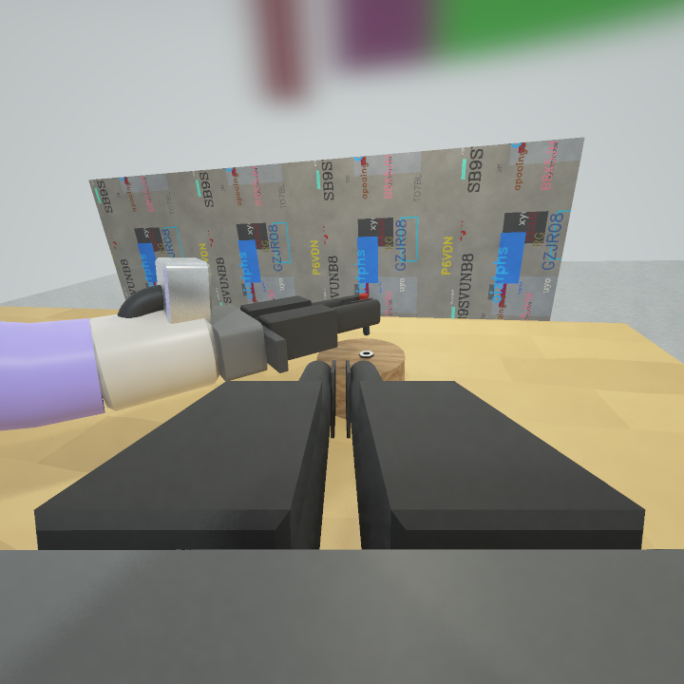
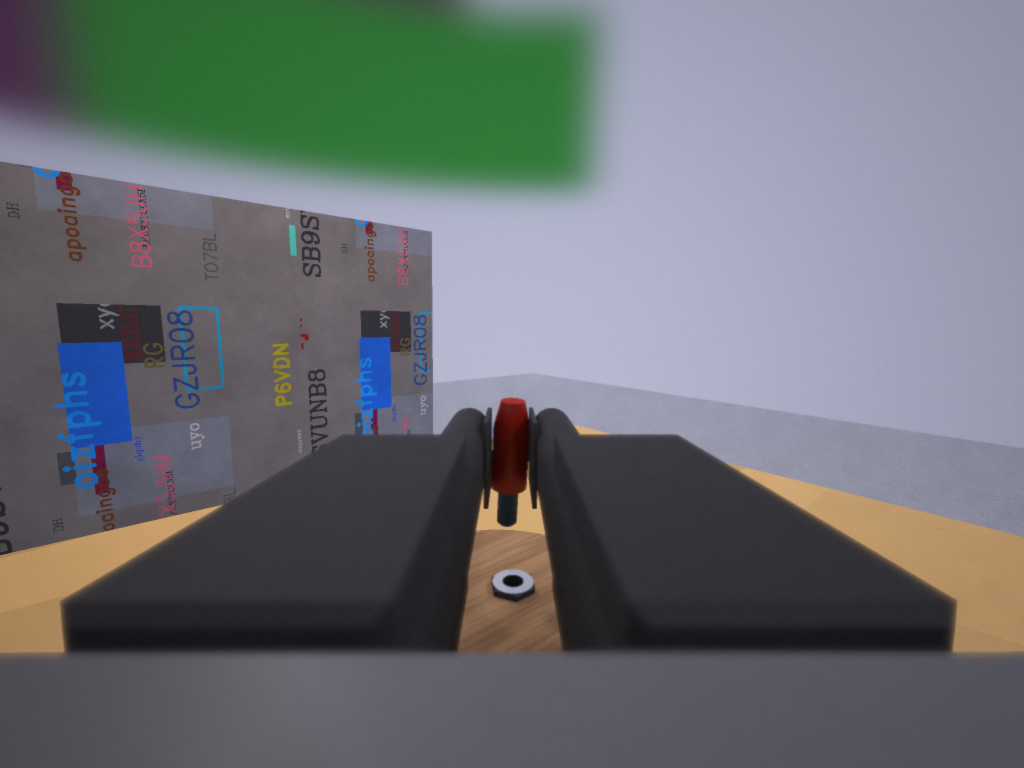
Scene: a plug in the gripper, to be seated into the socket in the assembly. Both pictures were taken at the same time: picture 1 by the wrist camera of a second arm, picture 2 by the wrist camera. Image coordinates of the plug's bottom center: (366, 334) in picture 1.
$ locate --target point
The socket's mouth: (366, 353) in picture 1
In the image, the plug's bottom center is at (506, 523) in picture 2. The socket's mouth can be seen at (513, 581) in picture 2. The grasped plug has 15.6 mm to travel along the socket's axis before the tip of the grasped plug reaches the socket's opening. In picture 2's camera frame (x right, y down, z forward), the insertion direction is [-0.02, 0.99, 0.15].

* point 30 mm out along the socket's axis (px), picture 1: (365, 319)
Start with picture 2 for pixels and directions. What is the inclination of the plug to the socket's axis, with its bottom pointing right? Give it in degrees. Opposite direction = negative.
-2
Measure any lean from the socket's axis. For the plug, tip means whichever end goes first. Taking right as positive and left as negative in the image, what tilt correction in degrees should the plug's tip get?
2°
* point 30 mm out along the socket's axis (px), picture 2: (515, 475)
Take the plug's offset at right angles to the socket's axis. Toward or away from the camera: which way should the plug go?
Toward the camera
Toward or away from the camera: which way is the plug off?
Away from the camera
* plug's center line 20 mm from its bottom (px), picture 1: (364, 312)
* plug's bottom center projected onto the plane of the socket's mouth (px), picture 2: (505, 575)
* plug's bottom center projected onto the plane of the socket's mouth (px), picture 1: (367, 351)
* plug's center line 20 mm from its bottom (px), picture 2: (510, 454)
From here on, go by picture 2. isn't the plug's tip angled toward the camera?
no
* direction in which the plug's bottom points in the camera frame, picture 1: [0.10, 0.89, 0.45]
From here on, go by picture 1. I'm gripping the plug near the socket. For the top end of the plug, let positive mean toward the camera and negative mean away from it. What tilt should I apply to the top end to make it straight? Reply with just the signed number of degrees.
-4
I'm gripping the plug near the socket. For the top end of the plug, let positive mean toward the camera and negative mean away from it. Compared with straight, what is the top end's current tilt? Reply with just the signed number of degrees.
4
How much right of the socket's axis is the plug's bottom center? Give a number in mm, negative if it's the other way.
0.6
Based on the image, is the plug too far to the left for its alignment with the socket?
No
